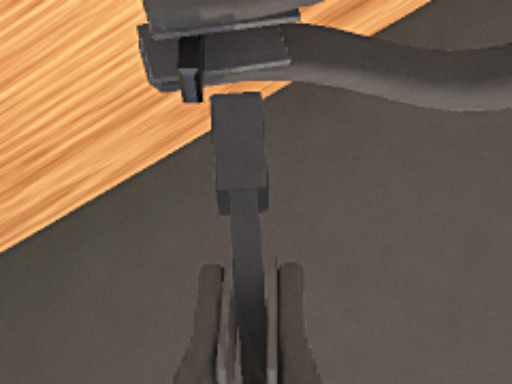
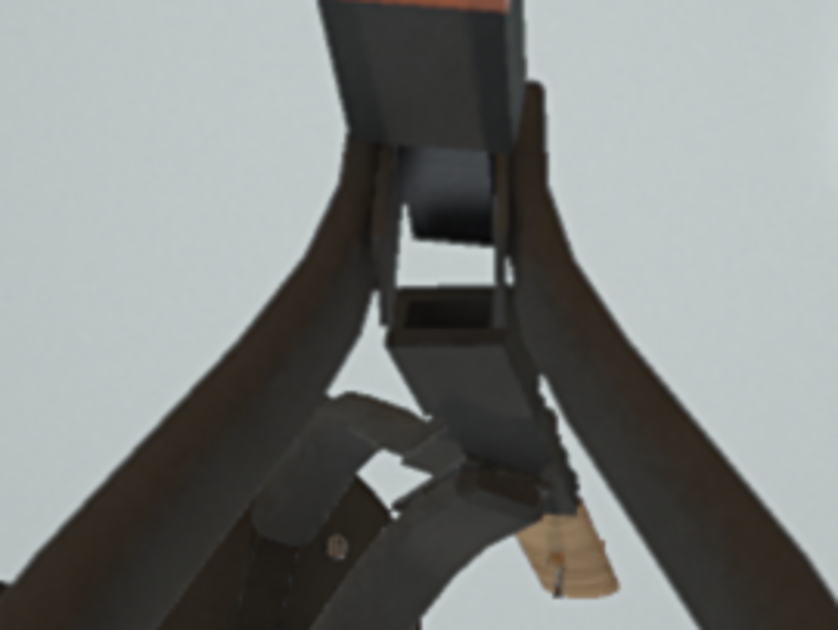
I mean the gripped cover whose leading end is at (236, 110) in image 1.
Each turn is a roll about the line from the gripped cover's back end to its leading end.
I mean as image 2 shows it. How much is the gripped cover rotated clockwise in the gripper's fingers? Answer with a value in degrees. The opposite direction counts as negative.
-2.6
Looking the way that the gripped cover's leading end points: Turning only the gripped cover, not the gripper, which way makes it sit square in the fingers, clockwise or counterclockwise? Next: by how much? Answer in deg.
counterclockwise, 2.6°
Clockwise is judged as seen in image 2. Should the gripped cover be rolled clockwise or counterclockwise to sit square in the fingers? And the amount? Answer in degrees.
clockwise, 2.6°
